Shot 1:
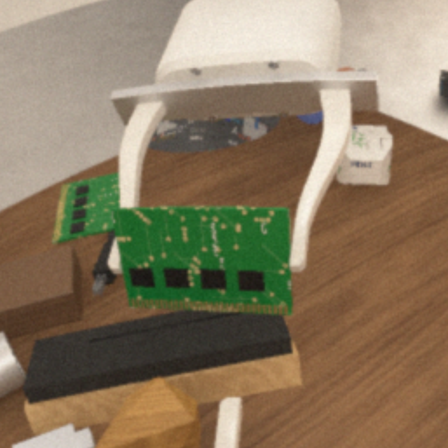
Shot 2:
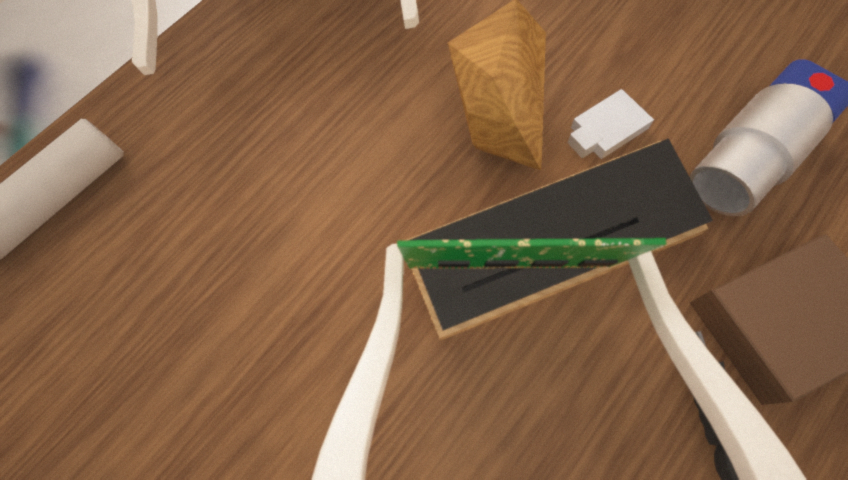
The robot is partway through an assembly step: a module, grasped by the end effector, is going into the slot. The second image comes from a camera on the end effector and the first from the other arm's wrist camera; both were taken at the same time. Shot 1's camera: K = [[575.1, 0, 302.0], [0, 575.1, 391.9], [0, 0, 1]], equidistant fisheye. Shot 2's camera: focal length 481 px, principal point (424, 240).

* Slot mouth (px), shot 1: (168, 325)
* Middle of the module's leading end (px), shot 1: (208, 310)
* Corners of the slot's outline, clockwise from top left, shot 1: (89, 340), (248, 309), (249, 312), (89, 343)
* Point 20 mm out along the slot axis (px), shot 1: (158, 280)
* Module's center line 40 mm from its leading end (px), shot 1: (196, 210)
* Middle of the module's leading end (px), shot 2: (508, 265)
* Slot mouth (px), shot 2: (551, 254)
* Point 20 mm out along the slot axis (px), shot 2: (568, 242)
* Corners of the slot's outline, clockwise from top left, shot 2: (463, 286), (634, 217), (637, 222), (466, 291)
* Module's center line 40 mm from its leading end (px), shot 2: (529, 243)
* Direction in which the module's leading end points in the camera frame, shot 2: [0.04, 0.19, 0.98]
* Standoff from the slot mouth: 4.5 mm
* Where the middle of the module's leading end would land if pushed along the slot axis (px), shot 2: (505, 267)
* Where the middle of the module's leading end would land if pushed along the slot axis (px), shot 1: (209, 320)
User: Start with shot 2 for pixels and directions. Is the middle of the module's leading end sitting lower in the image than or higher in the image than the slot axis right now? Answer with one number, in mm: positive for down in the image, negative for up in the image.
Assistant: 4.6
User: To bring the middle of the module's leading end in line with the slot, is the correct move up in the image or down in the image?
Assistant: Up
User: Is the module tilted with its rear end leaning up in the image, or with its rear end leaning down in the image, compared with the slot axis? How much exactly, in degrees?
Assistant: Down, 1°
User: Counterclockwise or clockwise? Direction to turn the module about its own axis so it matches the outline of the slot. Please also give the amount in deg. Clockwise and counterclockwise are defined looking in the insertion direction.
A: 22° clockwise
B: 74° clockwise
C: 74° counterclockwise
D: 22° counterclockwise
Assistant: D
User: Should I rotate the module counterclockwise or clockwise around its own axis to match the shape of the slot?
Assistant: Counterclockwise
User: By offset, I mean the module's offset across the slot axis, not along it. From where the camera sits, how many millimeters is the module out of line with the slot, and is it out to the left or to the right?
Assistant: 15.4 mm, to the left
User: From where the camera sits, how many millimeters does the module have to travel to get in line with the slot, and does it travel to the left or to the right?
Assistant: 15.4 mm, to the right
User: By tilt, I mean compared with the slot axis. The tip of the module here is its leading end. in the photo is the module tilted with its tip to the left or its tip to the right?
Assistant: right
